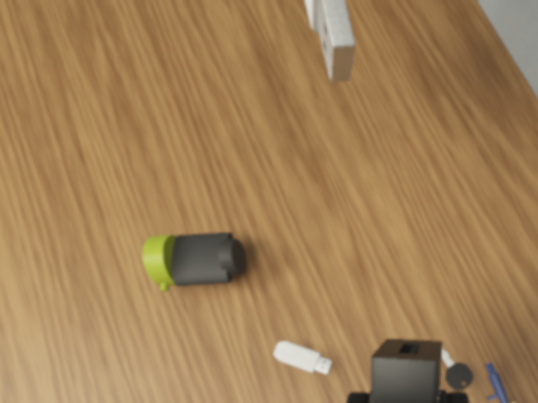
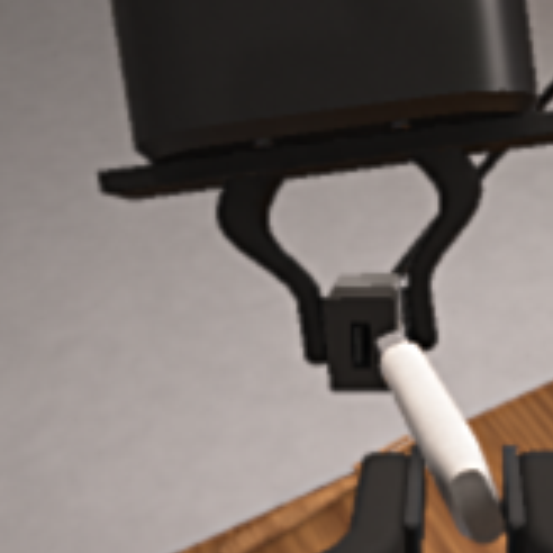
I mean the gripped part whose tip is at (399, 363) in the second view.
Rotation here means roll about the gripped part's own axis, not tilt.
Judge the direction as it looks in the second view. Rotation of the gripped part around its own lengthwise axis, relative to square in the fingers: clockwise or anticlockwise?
Anticlockwise
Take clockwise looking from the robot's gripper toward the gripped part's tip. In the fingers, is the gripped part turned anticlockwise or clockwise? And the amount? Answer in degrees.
20° anticlockwise
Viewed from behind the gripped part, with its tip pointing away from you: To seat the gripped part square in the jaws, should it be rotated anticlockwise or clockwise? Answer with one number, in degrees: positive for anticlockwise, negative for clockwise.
-20
